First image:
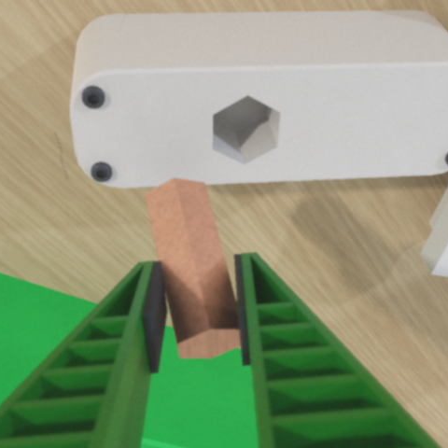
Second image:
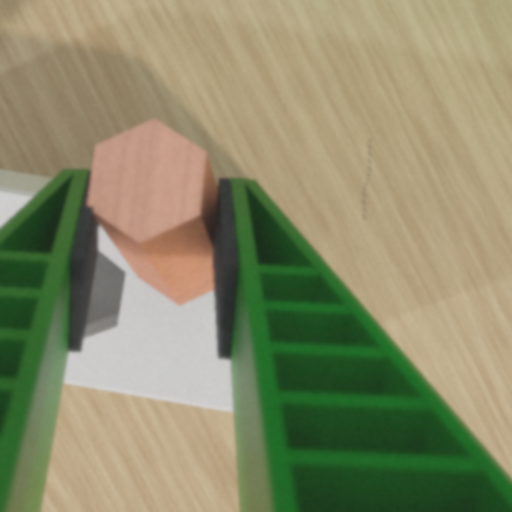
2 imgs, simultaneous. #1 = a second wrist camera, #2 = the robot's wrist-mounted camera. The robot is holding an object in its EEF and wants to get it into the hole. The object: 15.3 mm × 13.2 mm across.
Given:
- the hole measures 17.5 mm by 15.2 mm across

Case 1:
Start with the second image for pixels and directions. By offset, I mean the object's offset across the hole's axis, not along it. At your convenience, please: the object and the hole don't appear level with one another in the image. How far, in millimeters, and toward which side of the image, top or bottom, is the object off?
Toward the top, 7.2 mm
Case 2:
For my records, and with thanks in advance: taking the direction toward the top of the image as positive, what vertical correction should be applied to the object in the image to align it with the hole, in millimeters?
-7.2 mm
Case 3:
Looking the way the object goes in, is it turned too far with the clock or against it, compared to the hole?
Against it
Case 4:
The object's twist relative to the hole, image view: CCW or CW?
CCW
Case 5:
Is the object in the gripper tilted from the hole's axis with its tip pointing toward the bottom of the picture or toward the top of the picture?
down
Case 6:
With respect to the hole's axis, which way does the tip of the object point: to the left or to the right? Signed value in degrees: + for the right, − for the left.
4
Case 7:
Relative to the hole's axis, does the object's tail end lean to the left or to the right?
left
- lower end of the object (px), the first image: (176, 198)
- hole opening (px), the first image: (246, 131)
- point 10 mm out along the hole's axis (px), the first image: (252, 154)
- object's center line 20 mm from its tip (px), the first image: (194, 275)
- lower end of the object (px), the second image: (184, 255)
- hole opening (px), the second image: (74, 291)
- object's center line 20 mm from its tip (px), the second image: (165, 217)
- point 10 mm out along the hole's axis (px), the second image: (63, 302)
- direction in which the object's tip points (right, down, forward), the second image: [0.10, 0.28, 0.95]
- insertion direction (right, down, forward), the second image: [0.04, -0.09, 1.00]
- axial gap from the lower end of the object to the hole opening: 10.6 mm
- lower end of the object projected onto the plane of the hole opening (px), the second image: (188, 246)
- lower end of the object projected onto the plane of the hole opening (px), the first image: (173, 172)
